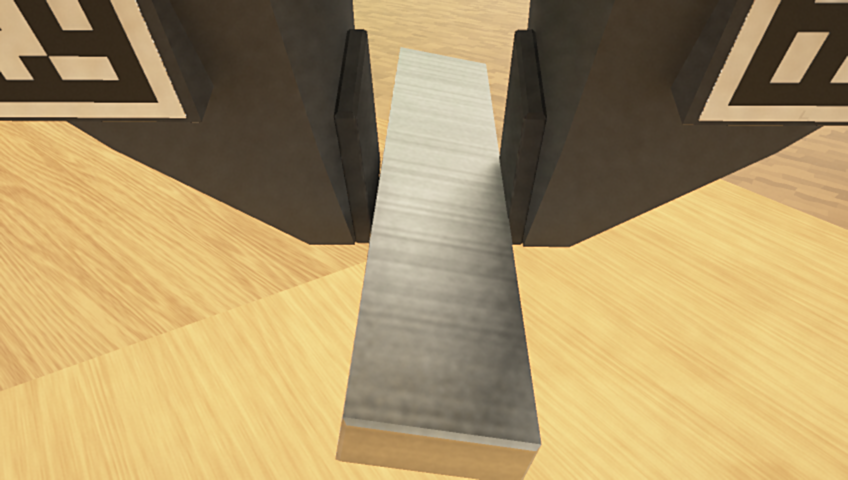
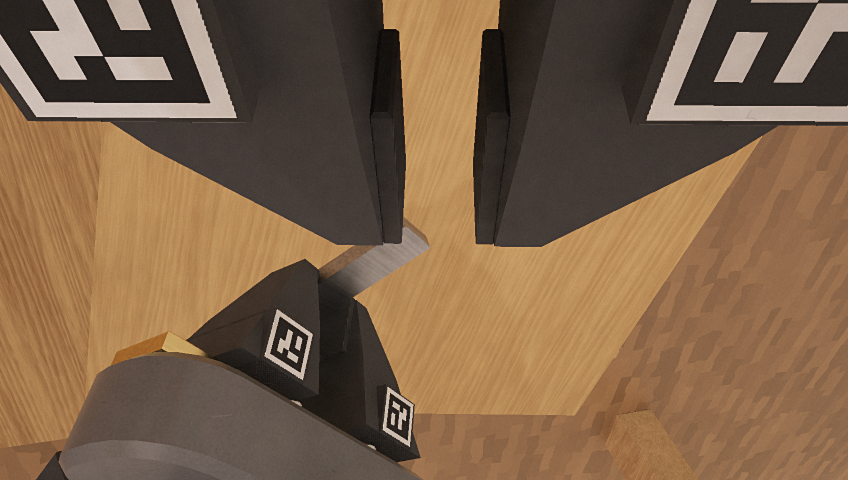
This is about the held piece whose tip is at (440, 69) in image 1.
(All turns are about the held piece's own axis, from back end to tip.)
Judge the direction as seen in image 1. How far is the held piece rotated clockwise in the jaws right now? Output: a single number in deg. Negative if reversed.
11

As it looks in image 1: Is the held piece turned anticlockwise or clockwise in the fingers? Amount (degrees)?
11 degrees clockwise

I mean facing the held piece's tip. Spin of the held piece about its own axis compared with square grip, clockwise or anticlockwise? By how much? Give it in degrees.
11 degrees anticlockwise
